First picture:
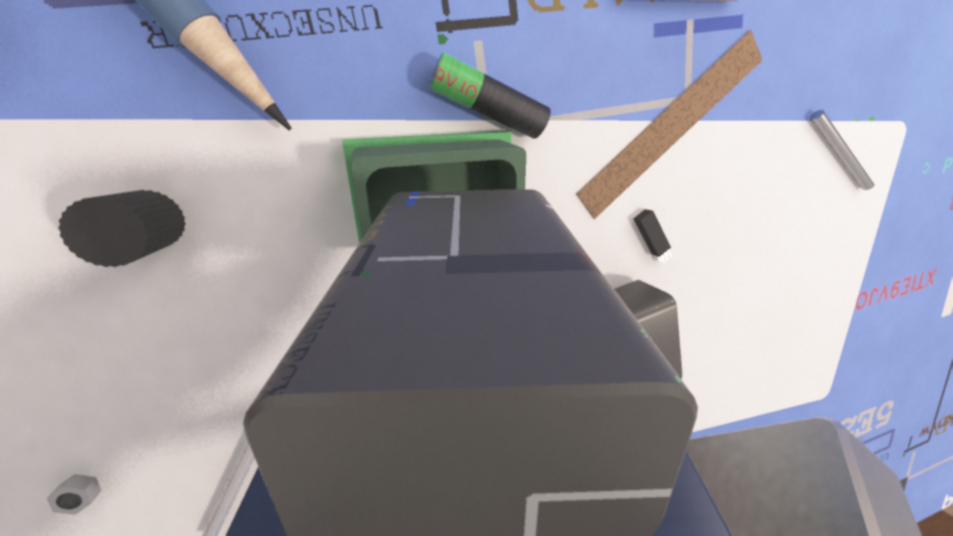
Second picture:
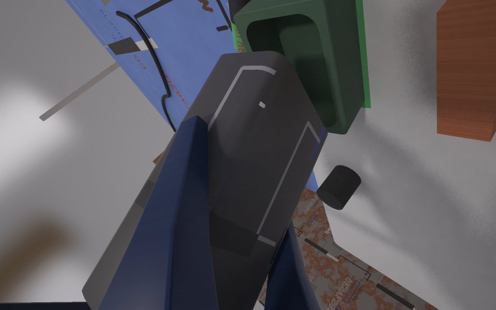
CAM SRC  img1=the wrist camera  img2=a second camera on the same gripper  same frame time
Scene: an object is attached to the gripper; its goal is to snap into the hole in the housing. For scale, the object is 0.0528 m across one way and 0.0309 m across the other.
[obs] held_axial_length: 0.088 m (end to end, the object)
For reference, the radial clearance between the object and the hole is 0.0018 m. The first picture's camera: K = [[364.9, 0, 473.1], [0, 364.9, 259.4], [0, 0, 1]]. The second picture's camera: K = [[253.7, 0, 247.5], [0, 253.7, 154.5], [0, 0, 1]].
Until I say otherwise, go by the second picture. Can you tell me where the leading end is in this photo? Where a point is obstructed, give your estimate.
(278, 98)
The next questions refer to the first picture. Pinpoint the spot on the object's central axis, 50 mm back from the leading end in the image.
(469, 316)
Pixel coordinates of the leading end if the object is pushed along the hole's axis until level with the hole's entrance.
(455, 218)
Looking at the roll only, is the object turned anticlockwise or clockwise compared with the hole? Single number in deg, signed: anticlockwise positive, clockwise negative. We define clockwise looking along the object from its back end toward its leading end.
0
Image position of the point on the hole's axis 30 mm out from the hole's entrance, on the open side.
(466, 237)
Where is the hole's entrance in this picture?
(446, 209)
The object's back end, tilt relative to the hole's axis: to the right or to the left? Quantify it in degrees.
left, 14 deg
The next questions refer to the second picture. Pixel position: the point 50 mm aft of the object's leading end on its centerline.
(222, 211)
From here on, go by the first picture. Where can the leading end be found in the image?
(467, 234)
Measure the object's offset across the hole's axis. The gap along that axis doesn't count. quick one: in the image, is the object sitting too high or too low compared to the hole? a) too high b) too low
b
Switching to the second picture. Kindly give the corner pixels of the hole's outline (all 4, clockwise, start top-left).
(241, 23), (315, 10), (338, 129), (280, 120)
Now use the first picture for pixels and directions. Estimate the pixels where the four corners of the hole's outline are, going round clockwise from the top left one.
(362, 168), (517, 157), (514, 242), (375, 260)
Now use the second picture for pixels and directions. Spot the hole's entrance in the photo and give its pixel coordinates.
(293, 79)
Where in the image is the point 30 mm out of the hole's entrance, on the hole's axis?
(258, 124)
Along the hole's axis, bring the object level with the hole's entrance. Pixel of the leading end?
(298, 73)
